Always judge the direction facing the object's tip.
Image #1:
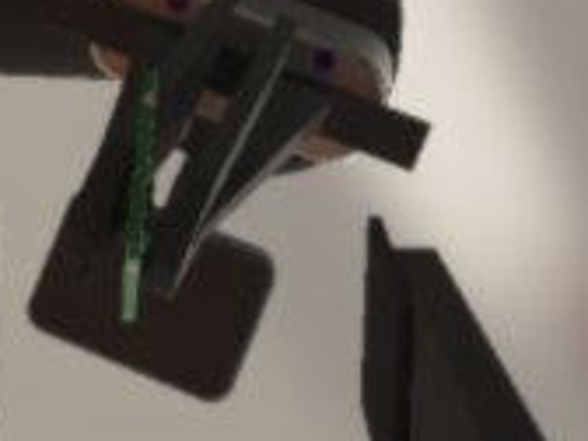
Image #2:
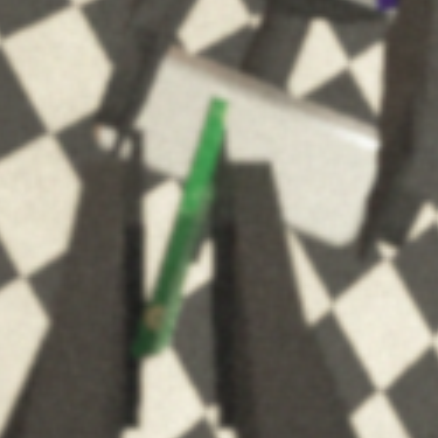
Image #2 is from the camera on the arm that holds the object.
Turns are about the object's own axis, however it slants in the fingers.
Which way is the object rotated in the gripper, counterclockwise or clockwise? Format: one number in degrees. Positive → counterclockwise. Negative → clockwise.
+17
